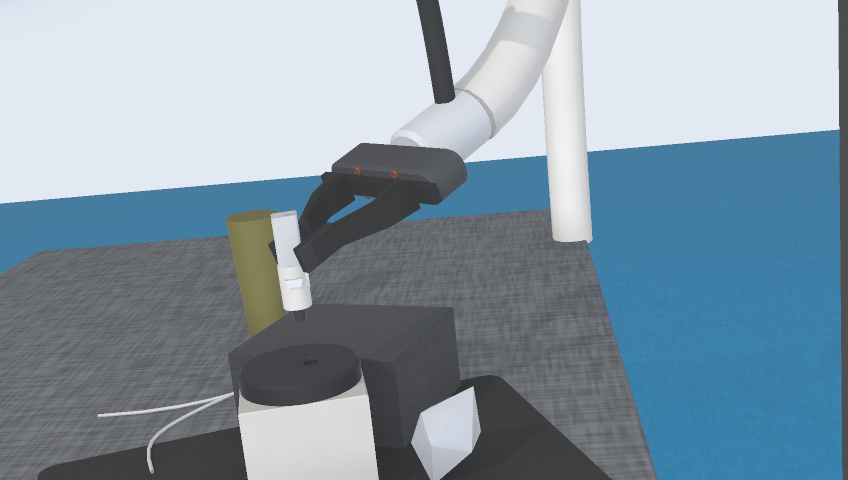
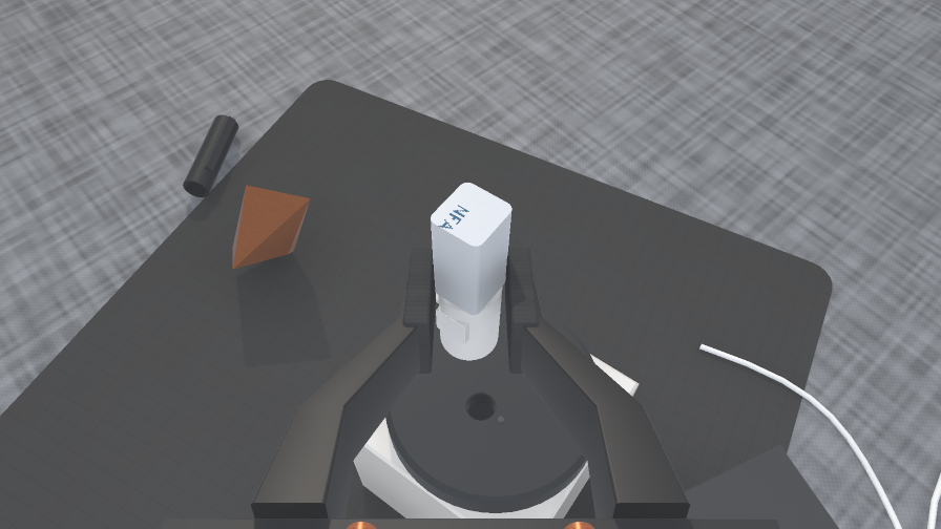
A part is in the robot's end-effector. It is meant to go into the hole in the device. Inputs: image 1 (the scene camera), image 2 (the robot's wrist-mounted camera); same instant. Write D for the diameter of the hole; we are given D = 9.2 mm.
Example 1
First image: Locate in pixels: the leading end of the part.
(300, 319)

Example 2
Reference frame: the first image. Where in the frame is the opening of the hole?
(310, 362)

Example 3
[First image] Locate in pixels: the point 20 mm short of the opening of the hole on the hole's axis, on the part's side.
(306, 330)

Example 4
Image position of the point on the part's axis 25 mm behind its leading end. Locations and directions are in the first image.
(293, 278)

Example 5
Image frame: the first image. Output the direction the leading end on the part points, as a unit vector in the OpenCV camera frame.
[0.12, 0.96, 0.25]

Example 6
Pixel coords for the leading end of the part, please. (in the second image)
(469, 347)

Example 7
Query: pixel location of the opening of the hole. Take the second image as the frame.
(480, 406)

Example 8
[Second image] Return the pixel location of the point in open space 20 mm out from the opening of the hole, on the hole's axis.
(482, 380)

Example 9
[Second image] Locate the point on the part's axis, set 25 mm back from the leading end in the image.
(469, 302)

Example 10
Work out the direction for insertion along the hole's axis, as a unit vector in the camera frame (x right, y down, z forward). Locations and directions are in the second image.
[0.00, 0.56, 0.83]

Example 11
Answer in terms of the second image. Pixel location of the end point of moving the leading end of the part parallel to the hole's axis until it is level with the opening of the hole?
(468, 388)

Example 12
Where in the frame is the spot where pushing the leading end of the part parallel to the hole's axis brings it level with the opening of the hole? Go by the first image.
(306, 366)

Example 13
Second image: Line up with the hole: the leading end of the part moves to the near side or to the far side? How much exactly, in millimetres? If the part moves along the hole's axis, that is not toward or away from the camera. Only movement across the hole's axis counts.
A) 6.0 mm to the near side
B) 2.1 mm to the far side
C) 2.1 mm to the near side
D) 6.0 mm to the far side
A

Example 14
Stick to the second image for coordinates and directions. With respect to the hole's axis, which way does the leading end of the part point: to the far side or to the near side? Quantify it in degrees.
near side, 1 degree

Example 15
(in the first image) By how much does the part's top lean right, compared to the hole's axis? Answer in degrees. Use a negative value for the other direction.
-1
